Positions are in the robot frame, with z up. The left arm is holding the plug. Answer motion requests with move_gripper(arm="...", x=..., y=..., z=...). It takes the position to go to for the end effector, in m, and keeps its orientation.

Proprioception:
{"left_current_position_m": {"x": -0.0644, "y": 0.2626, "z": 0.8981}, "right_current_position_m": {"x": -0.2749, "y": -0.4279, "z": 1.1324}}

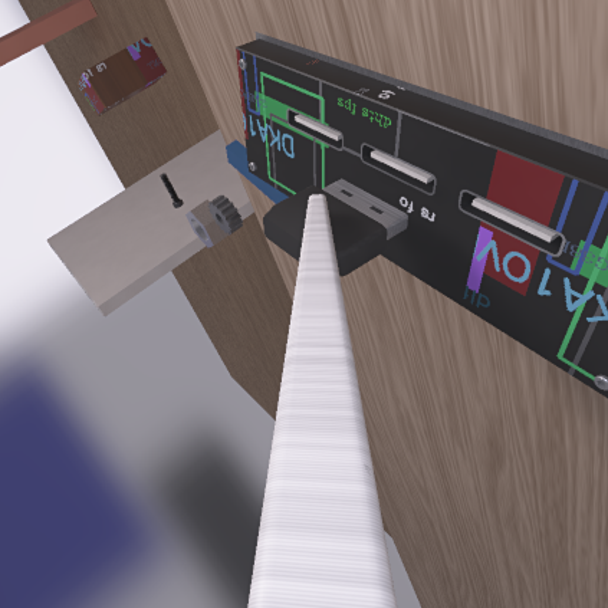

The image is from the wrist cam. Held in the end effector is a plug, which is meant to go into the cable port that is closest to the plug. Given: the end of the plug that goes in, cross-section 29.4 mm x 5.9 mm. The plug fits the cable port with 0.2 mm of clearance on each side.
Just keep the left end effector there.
move_gripper(arm="left", x=-0.0644, y=0.2626, z=0.8981)
